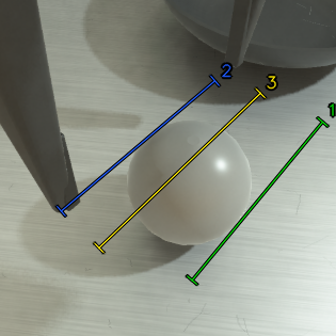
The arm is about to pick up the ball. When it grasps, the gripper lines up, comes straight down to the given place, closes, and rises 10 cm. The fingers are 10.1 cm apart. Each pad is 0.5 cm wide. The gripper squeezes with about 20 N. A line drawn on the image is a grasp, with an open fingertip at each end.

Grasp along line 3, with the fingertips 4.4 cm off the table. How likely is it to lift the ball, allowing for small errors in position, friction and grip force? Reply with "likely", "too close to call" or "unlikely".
unlikely
